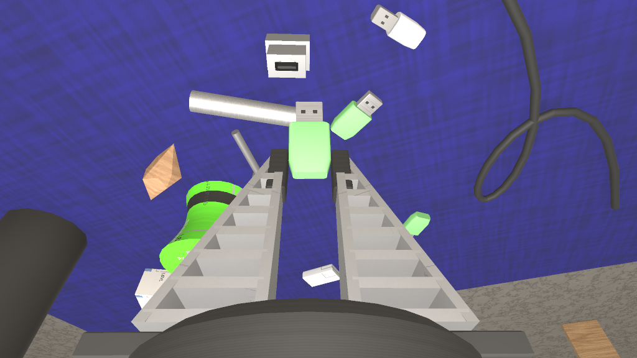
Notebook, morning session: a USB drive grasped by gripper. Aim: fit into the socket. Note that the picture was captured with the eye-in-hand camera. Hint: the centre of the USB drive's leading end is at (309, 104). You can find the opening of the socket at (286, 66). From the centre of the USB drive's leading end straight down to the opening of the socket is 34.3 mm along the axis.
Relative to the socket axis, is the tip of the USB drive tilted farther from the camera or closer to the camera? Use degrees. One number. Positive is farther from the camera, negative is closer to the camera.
-21

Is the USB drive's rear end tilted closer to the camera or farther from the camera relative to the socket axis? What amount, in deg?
21° farther

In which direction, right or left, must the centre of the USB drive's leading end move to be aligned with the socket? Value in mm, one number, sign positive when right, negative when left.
-12.3

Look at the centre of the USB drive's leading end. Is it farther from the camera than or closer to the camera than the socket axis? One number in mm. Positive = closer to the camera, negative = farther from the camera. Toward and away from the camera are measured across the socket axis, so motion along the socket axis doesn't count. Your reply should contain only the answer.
-0.9

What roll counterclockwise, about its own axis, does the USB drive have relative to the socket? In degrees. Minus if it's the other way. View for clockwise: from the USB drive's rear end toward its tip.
0

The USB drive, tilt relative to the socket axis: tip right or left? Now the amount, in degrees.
3° left

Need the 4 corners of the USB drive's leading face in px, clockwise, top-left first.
(295, 101), (322, 101), (321, 107), (296, 107)

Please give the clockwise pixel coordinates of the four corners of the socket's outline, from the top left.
(274, 61), (298, 62), (298, 71), (275, 70)

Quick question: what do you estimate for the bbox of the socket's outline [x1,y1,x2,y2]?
[274, 61, 298, 71]

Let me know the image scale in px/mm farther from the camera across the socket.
1.8

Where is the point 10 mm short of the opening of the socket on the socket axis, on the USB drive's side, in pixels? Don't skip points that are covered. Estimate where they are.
(285, 75)

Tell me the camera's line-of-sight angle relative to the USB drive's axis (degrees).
52

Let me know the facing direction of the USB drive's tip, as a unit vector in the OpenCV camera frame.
[-0.02, -0.91, 0.42]

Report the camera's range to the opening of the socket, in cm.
18.1 cm

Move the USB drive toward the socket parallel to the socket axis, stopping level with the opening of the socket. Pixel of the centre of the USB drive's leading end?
(309, 70)
